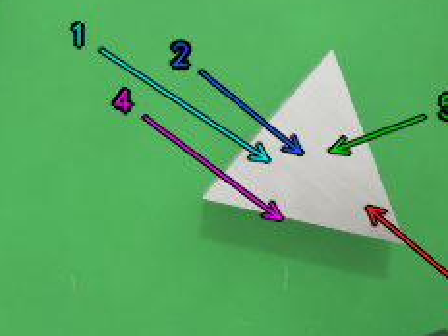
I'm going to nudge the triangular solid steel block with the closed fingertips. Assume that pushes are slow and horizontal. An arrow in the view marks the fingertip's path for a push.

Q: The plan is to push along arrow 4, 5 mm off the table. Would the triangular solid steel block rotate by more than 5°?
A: Yes.
